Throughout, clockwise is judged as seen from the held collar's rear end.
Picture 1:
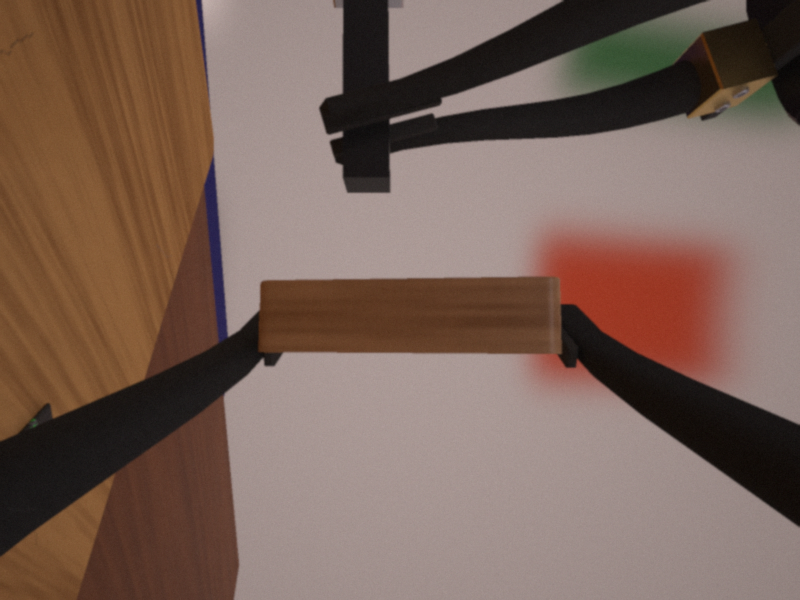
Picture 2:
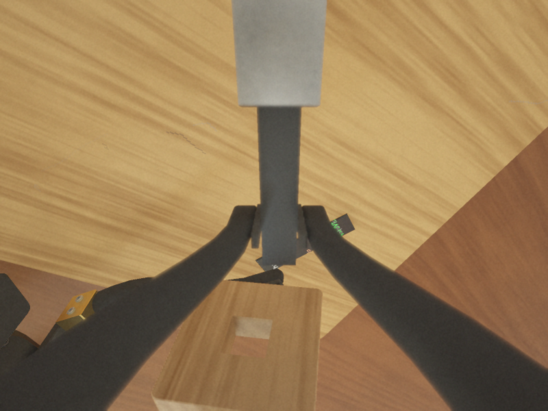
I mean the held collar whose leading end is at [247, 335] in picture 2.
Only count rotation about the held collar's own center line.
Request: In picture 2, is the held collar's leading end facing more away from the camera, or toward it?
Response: toward
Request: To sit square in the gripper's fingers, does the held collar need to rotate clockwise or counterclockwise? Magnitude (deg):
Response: 6° clockwise
